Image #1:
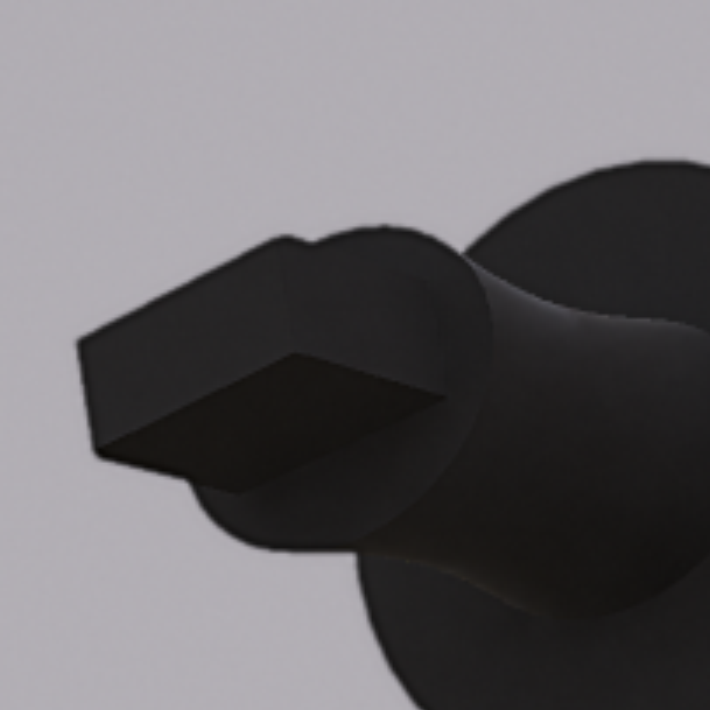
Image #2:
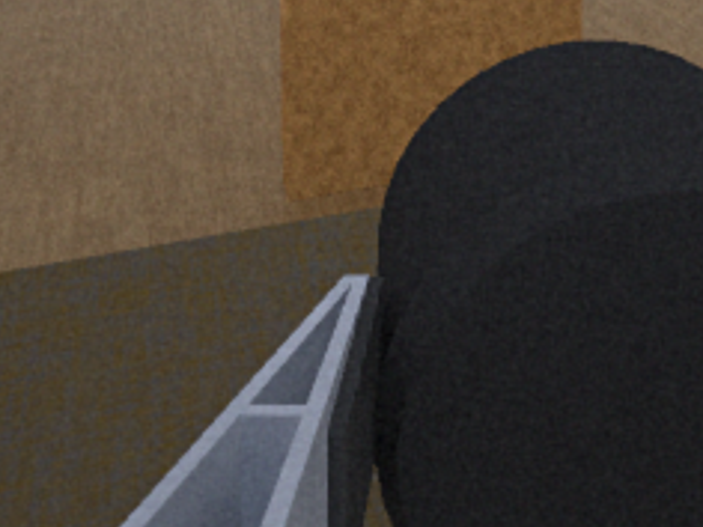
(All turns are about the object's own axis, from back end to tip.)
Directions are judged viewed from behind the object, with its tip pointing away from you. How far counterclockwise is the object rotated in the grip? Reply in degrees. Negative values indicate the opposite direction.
-5
